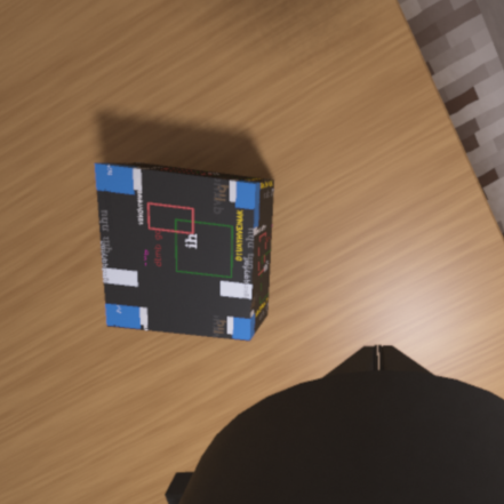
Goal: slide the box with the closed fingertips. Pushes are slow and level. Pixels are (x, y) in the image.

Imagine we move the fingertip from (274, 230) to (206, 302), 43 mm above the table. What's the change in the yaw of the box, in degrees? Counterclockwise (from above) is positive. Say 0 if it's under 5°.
-22
